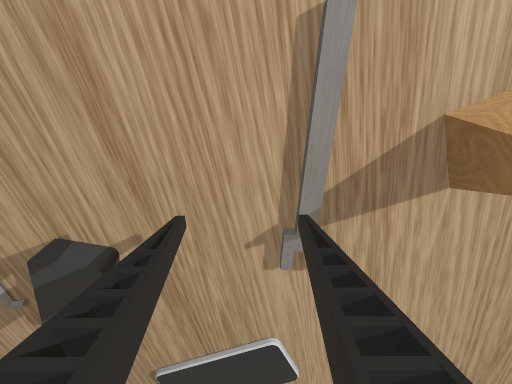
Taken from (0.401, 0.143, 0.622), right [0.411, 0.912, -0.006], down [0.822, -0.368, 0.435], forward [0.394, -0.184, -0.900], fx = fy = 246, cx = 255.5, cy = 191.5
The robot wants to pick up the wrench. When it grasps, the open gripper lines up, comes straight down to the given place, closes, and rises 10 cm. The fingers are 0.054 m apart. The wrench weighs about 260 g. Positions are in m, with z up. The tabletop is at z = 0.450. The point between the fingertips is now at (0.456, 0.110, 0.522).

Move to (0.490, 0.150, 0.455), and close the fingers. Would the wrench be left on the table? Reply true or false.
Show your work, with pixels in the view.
Open fingertips: (279, 189) and (351, 188)
Their height above the table: 0.005 m
Way in: clear.
The fingers overlap it by 0.005 m from their tips.
Width at the pads: 0.015 m
Once gripped, the pads press on it head-on.
Weight: about 260 g
Center of mass: (313, 175), 0.011 m horizontally from the middle of where it's gripped
The pads can hold that.
Answer: false
